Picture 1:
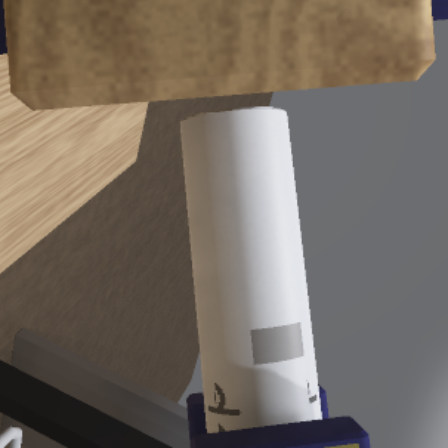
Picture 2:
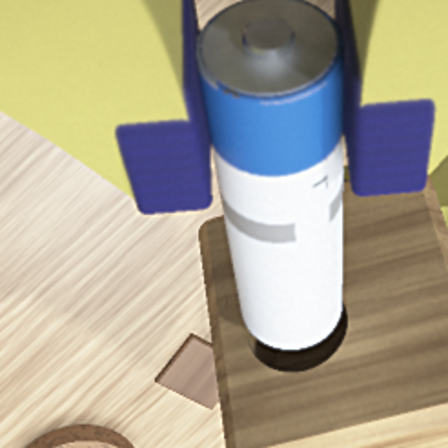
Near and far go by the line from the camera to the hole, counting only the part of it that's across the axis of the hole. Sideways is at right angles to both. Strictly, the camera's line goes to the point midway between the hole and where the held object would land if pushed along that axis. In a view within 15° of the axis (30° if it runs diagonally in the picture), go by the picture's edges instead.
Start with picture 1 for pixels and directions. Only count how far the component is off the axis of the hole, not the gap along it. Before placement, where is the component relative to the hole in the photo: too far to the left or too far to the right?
It's too far to the left.
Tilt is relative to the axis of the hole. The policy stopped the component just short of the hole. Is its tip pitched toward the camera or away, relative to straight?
Its tip is pitched away from the camera.
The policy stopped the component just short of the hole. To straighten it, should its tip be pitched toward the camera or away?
Its tip should be pitched toward the camera.
